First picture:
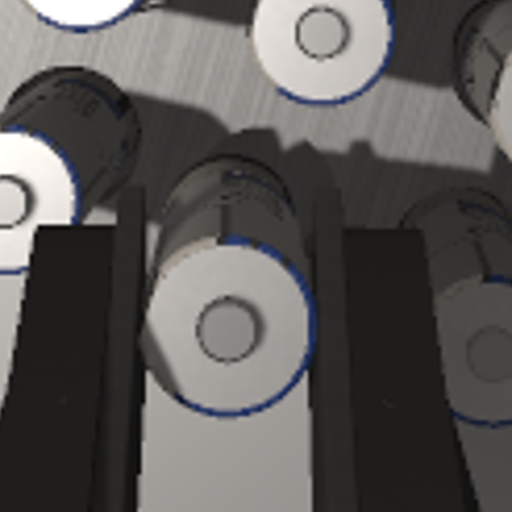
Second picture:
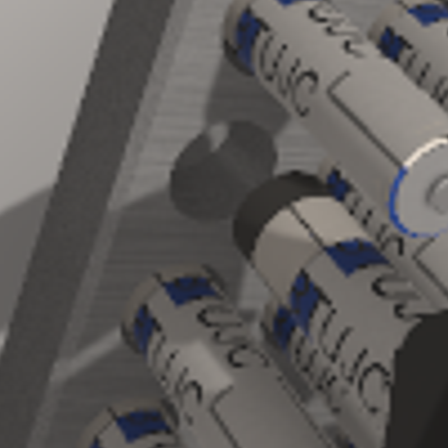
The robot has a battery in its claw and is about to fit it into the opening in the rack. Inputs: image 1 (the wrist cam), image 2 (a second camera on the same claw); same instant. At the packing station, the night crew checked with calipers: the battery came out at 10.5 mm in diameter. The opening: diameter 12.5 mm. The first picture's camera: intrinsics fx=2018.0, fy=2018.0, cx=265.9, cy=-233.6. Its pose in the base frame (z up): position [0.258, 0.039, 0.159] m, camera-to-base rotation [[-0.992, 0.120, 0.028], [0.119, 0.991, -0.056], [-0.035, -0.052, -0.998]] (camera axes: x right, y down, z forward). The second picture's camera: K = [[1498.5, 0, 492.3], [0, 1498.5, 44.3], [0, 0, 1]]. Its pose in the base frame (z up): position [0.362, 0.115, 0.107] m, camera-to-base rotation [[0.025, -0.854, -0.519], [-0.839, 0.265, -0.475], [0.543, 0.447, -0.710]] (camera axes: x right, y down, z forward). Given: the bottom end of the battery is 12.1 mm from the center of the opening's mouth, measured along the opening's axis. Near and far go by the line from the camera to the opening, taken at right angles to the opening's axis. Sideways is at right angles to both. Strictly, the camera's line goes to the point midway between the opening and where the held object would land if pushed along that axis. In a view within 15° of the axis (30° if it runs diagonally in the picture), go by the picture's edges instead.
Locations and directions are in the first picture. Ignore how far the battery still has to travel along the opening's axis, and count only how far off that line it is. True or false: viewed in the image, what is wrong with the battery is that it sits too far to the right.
False
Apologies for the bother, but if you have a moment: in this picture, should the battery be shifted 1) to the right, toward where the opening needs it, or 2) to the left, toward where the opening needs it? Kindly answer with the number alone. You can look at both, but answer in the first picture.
1
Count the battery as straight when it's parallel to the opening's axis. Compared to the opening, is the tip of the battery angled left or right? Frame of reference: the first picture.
Left.
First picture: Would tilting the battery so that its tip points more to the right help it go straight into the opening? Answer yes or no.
yes
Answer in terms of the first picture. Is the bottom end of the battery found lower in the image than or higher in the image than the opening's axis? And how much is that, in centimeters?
0.0 cm
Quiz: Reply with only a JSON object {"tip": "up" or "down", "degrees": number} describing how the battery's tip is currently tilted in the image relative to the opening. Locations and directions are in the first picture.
{"tip": "down", "degrees": 1.6}
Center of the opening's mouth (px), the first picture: (264, 199)
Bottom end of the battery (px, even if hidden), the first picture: (229, 219)
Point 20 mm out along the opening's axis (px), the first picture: (255, 241)
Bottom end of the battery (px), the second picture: (278, 212)
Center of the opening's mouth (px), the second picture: (224, 171)
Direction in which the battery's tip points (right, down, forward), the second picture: [-0.56, -0.49, 0.67]
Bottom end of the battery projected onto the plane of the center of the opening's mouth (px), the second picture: (227, 152)
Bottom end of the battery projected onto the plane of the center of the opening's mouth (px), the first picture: (237, 195)
